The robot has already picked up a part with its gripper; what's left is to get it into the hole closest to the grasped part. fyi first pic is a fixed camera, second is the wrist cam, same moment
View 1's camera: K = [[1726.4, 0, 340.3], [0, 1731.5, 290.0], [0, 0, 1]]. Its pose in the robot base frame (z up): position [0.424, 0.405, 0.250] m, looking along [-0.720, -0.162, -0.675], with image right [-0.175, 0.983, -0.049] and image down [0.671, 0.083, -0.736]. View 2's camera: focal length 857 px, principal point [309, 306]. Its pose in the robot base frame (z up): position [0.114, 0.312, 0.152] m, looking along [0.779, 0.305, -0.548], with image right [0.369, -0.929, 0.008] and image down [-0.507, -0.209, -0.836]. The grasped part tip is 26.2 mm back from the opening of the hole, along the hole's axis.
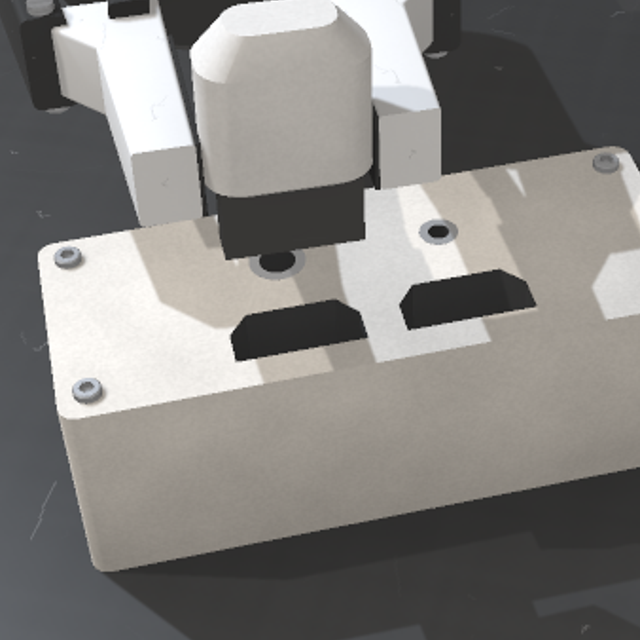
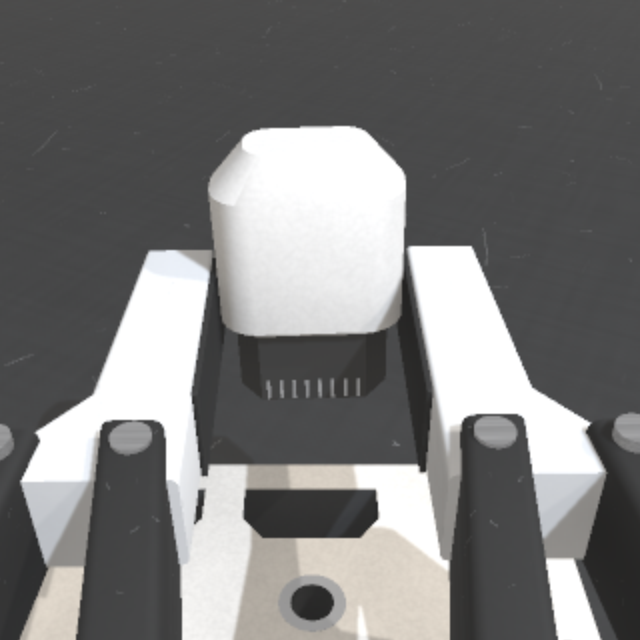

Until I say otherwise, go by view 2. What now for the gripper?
Tilt the part's upper end 2° right, pivoting on its tip. Shift the part 4.4 mm toward the camera. Then push it straight in.
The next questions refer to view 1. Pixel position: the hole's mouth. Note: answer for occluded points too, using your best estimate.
[296, 328]
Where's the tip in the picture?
[289, 230]
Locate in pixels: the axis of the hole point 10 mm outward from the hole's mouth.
[292, 286]
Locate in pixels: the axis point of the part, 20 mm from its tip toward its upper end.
[284, 130]
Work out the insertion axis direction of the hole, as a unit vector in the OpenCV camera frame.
[0.05, 0.74, 0.67]
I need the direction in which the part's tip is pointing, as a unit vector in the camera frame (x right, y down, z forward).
[0.02, 0.75, 0.66]
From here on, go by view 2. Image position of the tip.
[313, 377]
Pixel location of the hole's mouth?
[311, 513]
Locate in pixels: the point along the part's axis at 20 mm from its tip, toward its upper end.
[310, 272]
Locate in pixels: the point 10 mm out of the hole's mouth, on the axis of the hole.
[311, 470]
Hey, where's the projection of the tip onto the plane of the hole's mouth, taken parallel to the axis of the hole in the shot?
[312, 494]
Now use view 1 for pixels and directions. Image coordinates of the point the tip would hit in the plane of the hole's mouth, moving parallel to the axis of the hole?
[300, 345]
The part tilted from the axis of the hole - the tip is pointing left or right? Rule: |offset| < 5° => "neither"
neither
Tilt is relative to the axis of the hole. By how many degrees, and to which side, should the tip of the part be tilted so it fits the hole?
2° to the right
